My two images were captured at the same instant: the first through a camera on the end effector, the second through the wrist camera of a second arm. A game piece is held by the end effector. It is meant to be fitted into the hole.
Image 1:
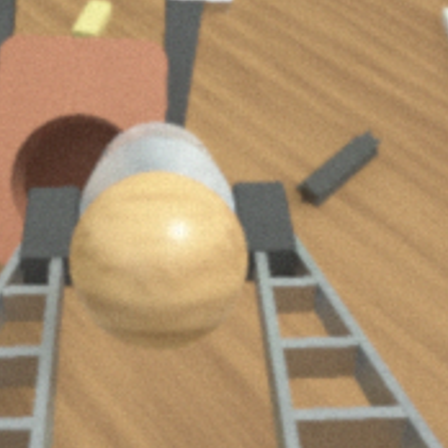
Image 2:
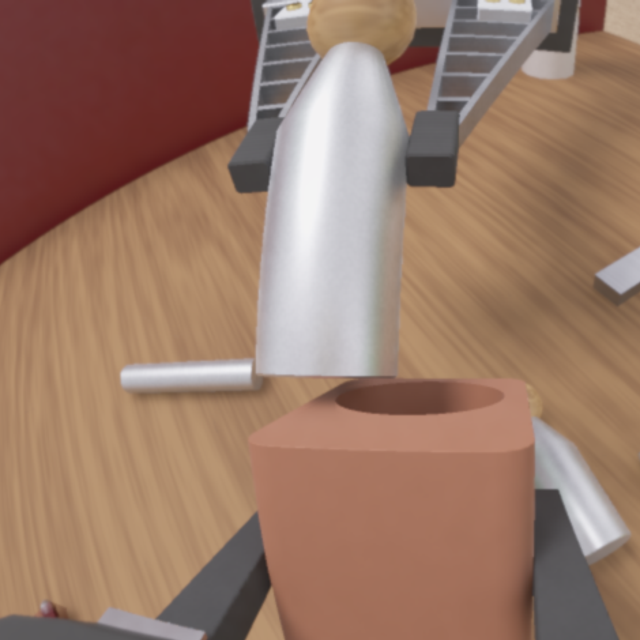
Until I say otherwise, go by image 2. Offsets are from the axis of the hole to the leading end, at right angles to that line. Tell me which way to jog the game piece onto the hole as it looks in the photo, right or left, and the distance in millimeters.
Right, 17.8 millimeters
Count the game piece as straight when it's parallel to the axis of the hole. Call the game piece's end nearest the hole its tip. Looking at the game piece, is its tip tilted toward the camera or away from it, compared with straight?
toward
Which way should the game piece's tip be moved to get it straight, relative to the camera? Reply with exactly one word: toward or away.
away
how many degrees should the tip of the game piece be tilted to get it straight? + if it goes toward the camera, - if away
-7°
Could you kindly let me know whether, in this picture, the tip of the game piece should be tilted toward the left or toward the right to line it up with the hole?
The tip should be tilted toward the right.
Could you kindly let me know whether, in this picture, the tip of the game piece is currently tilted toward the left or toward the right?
The tip is tilted toward the left.
